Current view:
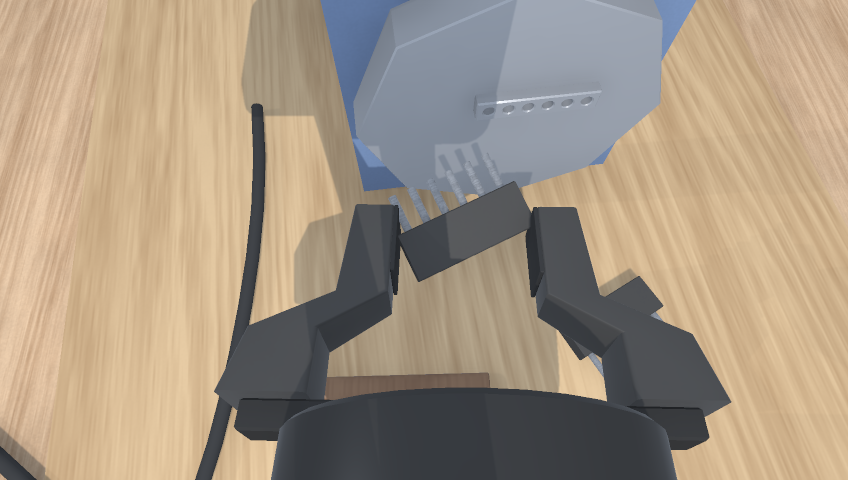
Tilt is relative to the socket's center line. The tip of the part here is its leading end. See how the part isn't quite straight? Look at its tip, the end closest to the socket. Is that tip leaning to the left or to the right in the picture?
Left

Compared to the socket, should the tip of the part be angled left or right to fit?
Right.

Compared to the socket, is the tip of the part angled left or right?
Left.

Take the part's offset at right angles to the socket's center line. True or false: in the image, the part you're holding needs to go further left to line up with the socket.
False

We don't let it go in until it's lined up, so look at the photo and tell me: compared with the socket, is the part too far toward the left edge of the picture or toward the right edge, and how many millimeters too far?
Toward the left edge, 27.6 mm

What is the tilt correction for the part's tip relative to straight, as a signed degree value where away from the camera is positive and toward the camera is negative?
+22.5°

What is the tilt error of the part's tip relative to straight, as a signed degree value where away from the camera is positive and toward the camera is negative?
-22.5°

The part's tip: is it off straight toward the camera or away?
Toward, by 22.5°.
